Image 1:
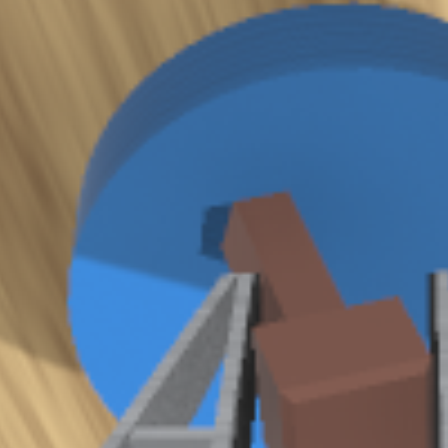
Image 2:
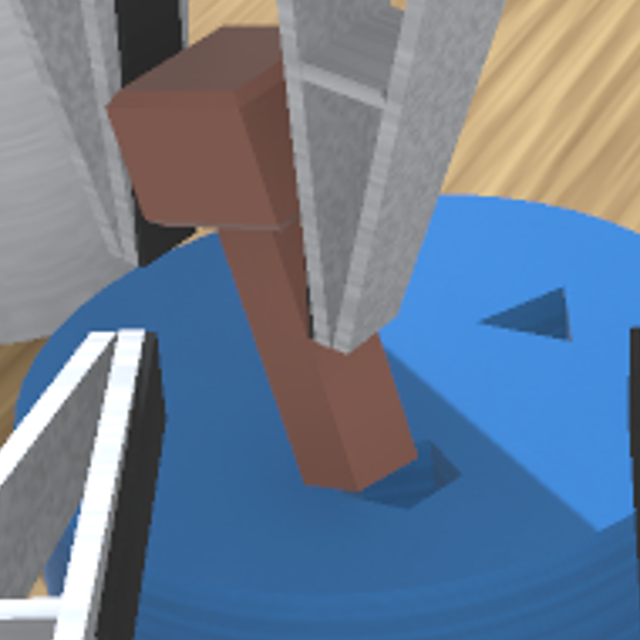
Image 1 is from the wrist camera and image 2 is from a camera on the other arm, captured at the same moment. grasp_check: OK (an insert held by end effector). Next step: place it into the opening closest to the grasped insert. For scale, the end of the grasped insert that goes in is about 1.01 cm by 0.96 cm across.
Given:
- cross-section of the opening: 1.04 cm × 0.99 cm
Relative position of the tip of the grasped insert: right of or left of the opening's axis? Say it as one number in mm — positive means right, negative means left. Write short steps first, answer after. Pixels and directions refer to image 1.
Tip at (263, 227), opening at (240, 234)
Gap along the axis ≈ 1.2 mm
Pushed straight in, it lands at (263, 221)
Its miss has a component of 23.0 px right
Scale that way ≈ 8.75 px/mm
Offset = 23.0 / 8.75 = 2.6 mm
Answer: 2.6
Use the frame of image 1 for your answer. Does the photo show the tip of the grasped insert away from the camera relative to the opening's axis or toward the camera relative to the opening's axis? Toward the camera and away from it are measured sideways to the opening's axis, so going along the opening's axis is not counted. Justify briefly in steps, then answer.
Image 1: tip at (263, 227), opening at (240, 234)
Image 2: tip at (362, 462), opening at (399, 473)
Let g be the gap along the axis, d the offset away from image 1's camera, and s the offset to the right in image 1
s ≈ 2.6 mm
In image 1 it looks -0.6 mm out along the axis: 0.58 g + 0.82 d - 0.01 s = -0.6
In image 2 it looks 1.4 mm out along the axis: 0.82 g + 0.41 d + 0.39 s = 1.4
Solving: g = 1.3 mm, d = -1.6 mm
Answer: Toward
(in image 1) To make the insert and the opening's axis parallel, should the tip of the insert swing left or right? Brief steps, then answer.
Tip at (263, 227)
30 mm back along its center line: (339, 392)
If it were straight, that would be at (272, 404)
The difference has a component of 67.3 px right
At about 10.18 px/mm, that's 67.3 / 10.18 = 6.6 mm
Its back end leans asin(6.6 / 30) = 13° that way, so its tip points left
Answer: Right
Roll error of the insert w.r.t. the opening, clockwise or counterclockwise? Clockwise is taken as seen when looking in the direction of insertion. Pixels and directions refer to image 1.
Clockwise
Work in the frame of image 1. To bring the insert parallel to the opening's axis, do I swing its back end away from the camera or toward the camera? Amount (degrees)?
Away, 1 degree
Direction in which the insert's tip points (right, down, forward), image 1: [-0.34, -0.58, 0.74]
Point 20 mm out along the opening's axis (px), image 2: (375, 271)
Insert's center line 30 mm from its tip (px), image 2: (255, 140)
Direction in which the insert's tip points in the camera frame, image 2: [0.25, 0.87, 0.43]
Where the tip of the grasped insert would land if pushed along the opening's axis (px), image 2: (364, 474)
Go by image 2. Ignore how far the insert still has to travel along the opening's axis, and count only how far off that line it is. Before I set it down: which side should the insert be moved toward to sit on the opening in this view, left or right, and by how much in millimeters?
Right, 3.0 millimeters
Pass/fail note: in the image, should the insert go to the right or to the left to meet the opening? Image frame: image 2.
To the right
